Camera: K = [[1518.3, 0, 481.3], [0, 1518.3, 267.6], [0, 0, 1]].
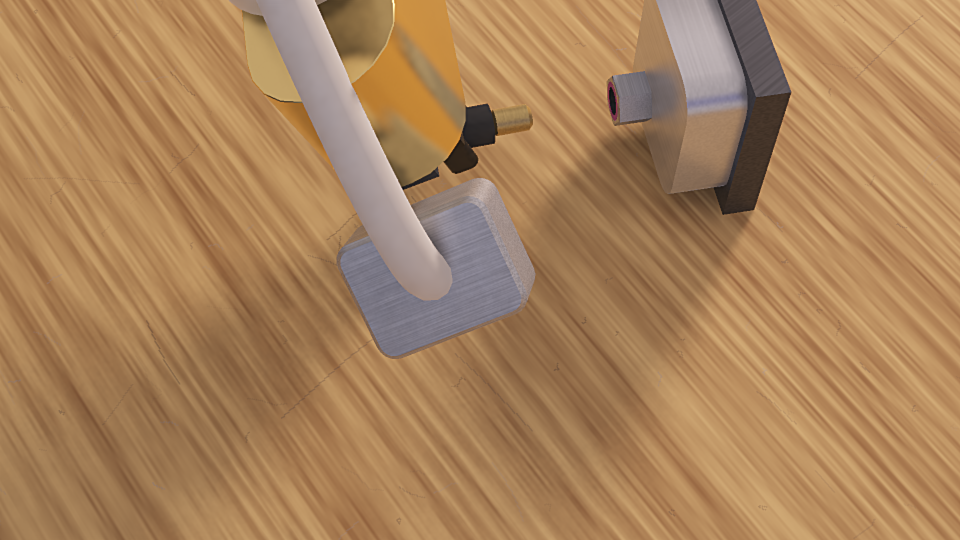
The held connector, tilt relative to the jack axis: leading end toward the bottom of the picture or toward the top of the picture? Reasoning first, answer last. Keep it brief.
Leading end at (530,116)
20 mm back along its center line: (473,126)
If it were straight, that would be at (472,124)
The difference has a component of 2.2 px toward the bottom of the picture
At about 2.96 px/mm, that's 2.2 / 2.96 = 0.7 mm
Its back end leans asin(0.7 / 20) = 2° that way, so its leading end points toward the top of the picture
Answer: Up
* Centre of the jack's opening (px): (612,101)
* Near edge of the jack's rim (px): (615,100)
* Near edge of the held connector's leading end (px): (532,116)
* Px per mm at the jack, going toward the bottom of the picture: 2.9
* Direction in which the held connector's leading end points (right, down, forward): [0.97, -0.19, 0.14]
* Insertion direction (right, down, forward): [0.98, -0.15, 0.12]
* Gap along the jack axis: 29.2 mm
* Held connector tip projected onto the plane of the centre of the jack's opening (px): (613,104)
